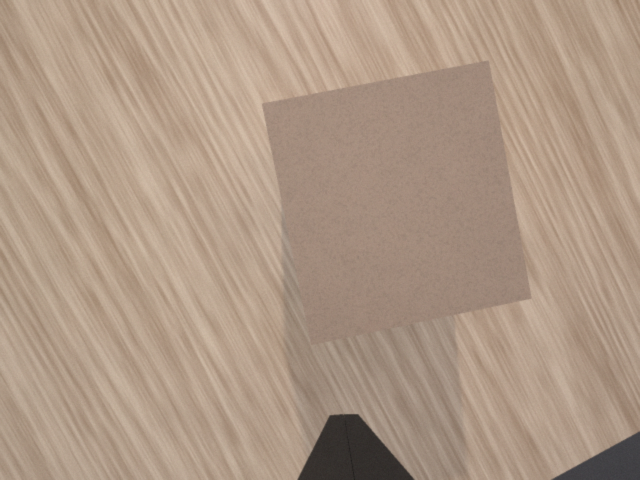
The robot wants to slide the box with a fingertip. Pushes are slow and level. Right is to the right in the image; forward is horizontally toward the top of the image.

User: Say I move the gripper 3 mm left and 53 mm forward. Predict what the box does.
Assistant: It slides, and turns clockwise by about 15° (seen from above).

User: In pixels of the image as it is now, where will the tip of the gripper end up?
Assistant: (335, 262)

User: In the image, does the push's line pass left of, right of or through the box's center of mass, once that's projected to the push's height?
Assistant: Left of it
